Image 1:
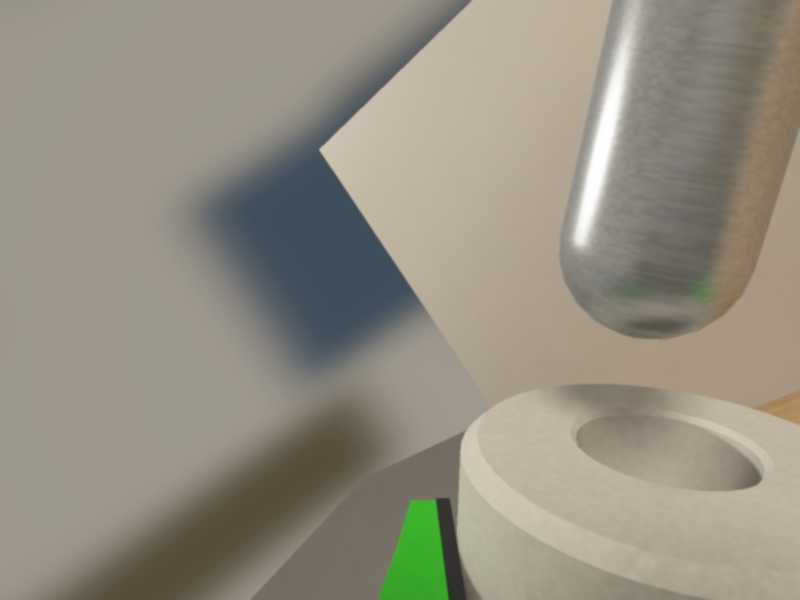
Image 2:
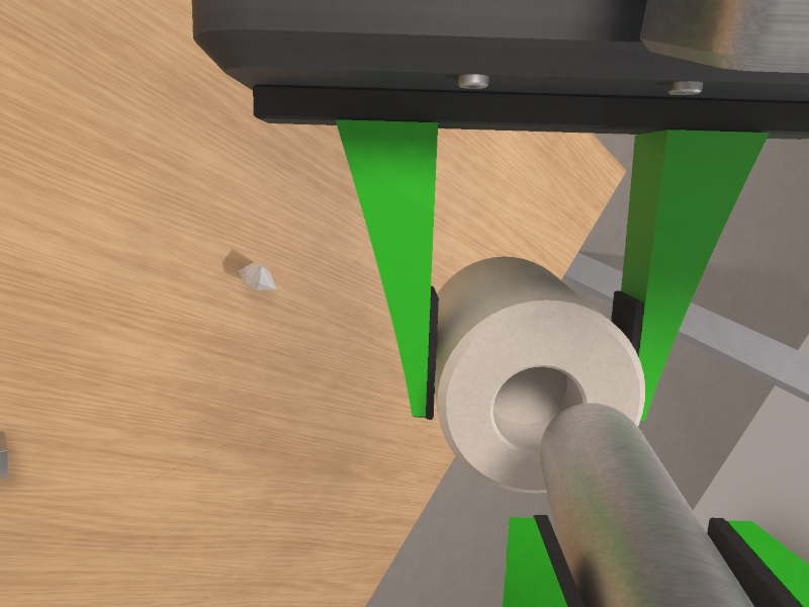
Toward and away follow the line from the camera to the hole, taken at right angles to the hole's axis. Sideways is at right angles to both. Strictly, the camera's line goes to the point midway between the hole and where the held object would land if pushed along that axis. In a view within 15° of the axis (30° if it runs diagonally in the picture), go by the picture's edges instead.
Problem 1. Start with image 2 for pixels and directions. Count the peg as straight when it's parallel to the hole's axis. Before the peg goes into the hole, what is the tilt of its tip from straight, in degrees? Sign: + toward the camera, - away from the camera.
-7°

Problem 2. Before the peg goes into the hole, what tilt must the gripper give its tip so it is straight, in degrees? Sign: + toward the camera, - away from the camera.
+7°

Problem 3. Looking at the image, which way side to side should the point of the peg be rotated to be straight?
Left

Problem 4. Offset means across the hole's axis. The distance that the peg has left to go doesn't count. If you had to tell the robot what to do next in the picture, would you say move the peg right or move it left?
I'd say move it left.

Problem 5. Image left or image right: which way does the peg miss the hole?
Image right
